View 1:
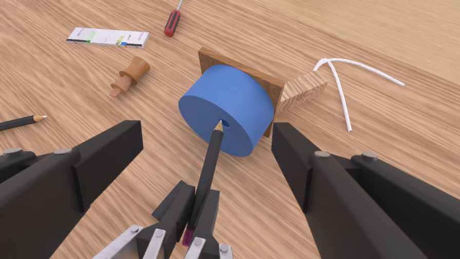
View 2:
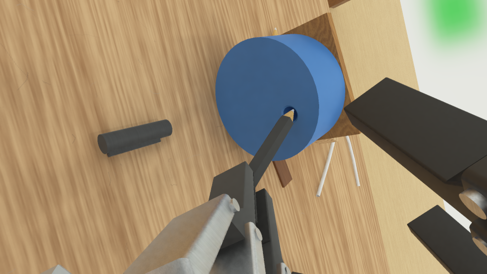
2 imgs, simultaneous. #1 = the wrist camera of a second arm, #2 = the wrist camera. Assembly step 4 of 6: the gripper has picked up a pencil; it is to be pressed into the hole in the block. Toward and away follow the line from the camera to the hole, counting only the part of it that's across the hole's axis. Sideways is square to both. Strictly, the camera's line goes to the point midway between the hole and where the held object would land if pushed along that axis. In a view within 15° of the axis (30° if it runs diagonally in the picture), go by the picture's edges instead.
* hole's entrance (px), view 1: (224, 123)
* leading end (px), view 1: (221, 120)
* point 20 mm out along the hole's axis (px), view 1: (212, 139)
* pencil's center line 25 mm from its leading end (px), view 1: (215, 143)
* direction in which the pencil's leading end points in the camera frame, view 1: [0.19, -0.85, 0.50]
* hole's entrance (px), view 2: (289, 114)
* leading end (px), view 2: (293, 109)
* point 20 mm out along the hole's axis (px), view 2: (273, 122)
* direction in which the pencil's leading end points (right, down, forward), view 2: [0.47, -0.63, 0.62]
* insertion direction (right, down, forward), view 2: [0.62, -0.31, 0.72]
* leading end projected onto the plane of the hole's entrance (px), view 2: (293, 109)
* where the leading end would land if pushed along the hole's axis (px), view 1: (221, 120)
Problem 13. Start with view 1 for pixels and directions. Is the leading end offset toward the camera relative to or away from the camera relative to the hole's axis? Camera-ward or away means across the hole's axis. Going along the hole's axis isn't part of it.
toward
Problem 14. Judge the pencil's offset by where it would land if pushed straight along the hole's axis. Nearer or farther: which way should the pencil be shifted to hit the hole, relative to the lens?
Farther
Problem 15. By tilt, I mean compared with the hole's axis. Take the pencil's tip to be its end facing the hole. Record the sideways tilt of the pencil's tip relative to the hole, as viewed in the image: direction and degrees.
Left, 19°
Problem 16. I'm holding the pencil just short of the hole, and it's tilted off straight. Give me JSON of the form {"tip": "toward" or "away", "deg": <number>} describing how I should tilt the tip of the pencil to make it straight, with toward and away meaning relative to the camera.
{"tip": "toward", "deg": 8}
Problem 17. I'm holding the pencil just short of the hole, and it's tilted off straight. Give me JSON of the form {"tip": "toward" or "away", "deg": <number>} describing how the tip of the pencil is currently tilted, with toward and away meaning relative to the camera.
{"tip": "away", "deg": 8}
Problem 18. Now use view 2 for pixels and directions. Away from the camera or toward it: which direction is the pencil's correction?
Away from the camera.
